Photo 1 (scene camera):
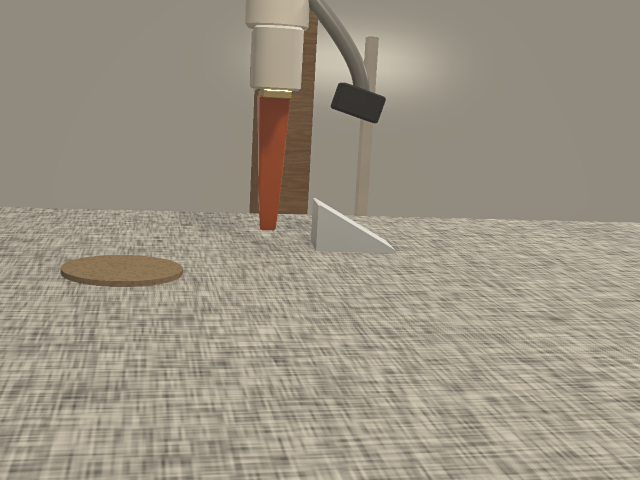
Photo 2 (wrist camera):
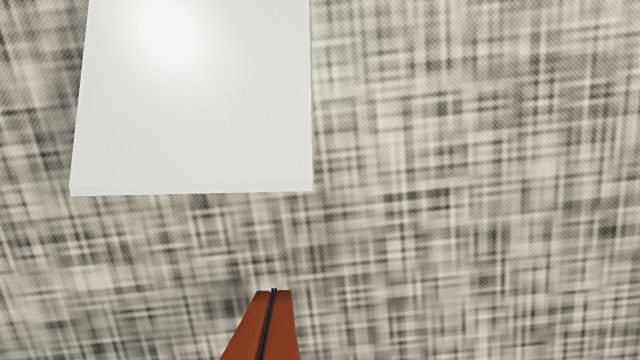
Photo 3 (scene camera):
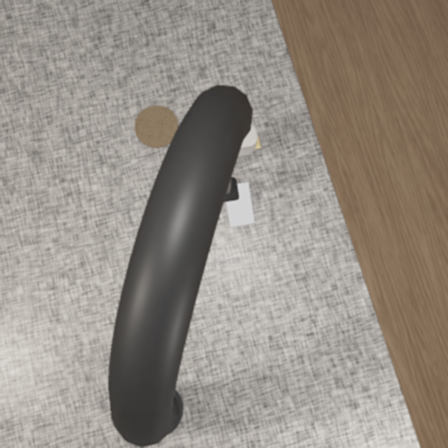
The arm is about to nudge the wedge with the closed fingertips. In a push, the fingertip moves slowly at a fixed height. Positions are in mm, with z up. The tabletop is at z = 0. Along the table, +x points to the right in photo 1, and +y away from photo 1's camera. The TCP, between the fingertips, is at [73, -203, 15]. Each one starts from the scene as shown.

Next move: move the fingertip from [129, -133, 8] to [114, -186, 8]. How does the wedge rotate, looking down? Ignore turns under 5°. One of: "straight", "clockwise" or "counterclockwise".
counterclockwise

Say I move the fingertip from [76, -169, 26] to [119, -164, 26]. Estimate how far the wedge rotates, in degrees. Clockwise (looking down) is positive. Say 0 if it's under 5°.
15

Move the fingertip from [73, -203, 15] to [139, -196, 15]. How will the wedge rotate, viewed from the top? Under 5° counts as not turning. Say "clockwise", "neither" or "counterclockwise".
counterclockwise

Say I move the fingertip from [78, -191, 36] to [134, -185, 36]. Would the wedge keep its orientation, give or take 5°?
Yes

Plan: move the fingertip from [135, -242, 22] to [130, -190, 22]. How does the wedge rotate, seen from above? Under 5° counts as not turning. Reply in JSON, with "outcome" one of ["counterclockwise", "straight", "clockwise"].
{"outcome": "clockwise"}

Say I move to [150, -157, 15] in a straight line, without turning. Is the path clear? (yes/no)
no

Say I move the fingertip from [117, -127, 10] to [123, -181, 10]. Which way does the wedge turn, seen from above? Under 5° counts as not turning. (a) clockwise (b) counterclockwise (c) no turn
b

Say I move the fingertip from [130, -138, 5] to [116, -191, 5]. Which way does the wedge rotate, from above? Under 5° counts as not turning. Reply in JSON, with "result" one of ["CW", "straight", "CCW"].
{"result": "CCW"}

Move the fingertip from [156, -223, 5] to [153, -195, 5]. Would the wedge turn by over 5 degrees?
Yes

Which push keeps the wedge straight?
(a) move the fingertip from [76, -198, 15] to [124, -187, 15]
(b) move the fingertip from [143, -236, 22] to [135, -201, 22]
(a)

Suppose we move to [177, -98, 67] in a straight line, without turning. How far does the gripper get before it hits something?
About 48 mm
